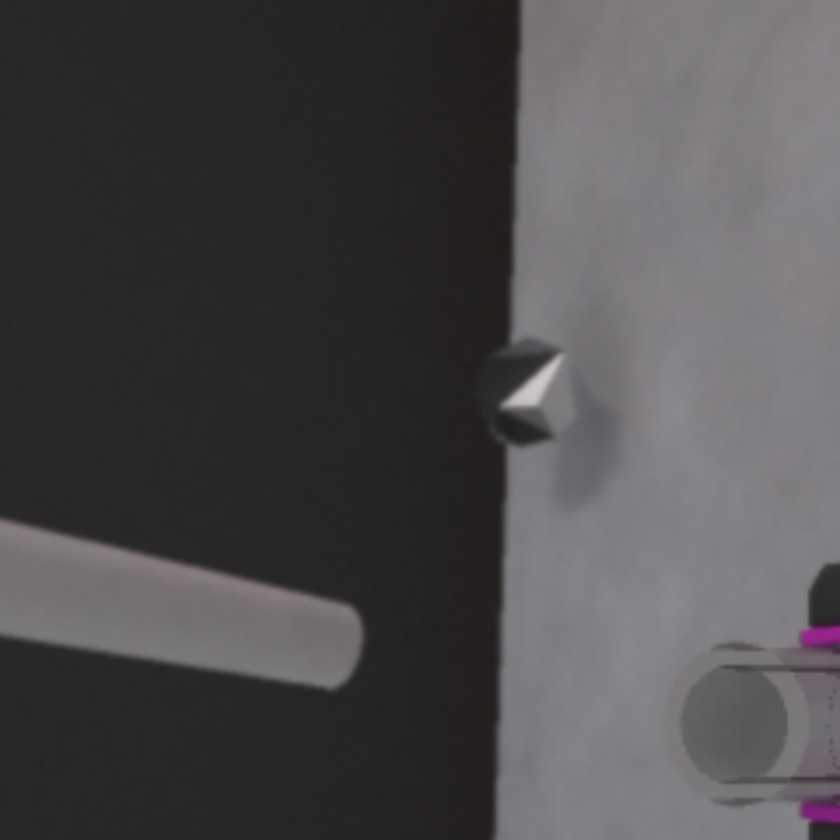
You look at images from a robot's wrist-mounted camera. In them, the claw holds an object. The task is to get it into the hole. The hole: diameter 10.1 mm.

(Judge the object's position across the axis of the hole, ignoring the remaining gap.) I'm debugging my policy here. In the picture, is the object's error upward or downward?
Upward
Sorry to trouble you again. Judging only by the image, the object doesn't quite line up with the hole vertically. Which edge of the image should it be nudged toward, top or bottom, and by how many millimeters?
Bottom, 5.5 mm
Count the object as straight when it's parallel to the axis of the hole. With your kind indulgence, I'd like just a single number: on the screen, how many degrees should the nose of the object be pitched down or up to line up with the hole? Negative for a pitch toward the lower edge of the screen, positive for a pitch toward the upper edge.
+8°
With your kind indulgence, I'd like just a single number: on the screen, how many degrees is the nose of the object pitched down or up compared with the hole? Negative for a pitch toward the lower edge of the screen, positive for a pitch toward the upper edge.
-8°
